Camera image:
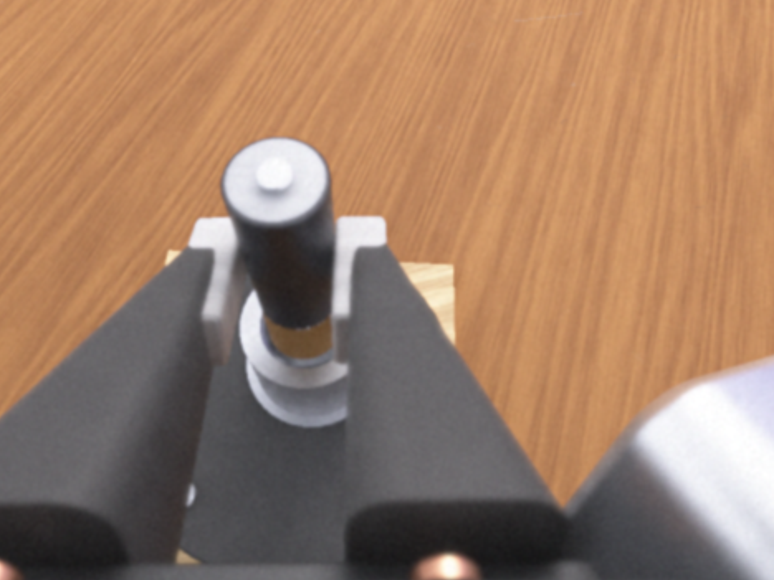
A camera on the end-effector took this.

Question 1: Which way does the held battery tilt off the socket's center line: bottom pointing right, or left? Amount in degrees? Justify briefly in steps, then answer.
Bottom at (305, 324)
50 mm back along its center line: (275, 178)
If it were straight, that would be at (275, 178)
The difference has a component of 0.1 px right
At about 7.82 px/mm, that's 0.1 / 7.82 = 0.0 mm
Its rear end leans asin(0.0 / 50) = 0° that way
=> 0°

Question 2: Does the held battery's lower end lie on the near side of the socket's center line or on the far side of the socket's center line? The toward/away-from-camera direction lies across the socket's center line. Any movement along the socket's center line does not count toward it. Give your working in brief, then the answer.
Bottom at (305, 324), socket at (306, 322)
Gap along the axis ≈ 1.4 mm
Pushed straight in, it lands at (306, 327)
Its miss has a component of 4.5 px to the near side
Scale that way ≈ 4.74 px/mm
Offset = 4.5 / 4.74 = 0.9 mm
=> near side

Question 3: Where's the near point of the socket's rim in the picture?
(314, 363)

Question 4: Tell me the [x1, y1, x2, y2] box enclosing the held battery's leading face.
[268, 291, 342, 360]

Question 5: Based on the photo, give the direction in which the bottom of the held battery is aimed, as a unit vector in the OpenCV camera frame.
[0.01, 0.53, 0.85]

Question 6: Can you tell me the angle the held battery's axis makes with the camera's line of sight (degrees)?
22
